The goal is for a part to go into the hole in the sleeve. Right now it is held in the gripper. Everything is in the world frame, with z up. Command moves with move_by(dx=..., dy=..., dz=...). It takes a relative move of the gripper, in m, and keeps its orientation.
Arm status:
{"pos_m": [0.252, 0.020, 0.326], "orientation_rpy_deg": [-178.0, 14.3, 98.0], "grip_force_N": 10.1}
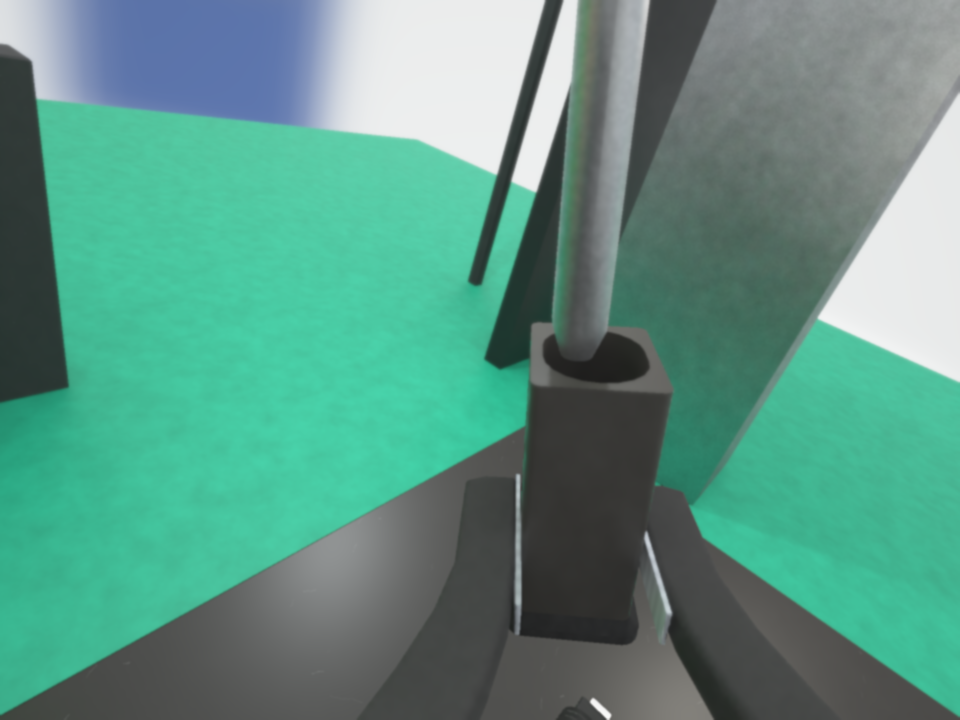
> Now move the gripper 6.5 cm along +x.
move_by(dx=0.065, dy=0.000, dz=0.000)
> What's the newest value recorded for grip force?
10.1 N
